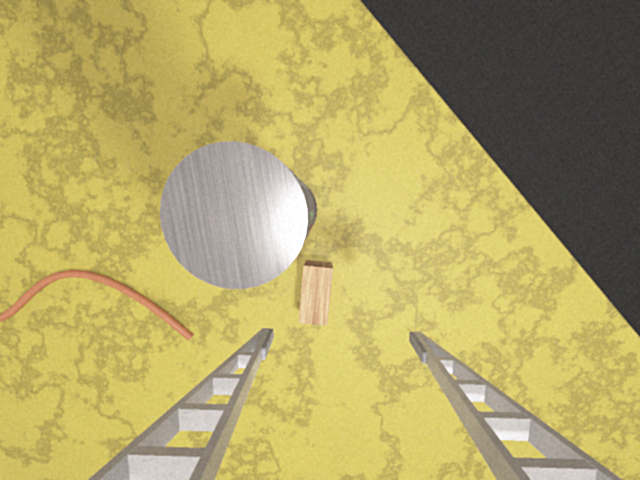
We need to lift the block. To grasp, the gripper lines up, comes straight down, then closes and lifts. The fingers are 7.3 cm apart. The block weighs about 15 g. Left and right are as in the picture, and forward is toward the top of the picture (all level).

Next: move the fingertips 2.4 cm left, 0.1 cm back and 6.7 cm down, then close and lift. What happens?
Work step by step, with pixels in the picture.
Open fingertips: (260, 293) and (352, 295)
Their height above the table: 2.6 cm
Way in: clear.
Between the pads: nothing. They close 0.3 cm short of it.
Answer: The fingers miss it, and close on air.

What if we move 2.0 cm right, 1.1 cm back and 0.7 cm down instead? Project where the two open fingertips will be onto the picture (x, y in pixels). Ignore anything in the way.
(311, 345) and (440, 348)

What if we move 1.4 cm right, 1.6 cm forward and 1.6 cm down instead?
(301, 295) and (424, 297)

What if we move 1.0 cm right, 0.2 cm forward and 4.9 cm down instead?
(300, 297) and (401, 299)

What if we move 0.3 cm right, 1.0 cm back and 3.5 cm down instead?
(289, 322) and (397, 324)
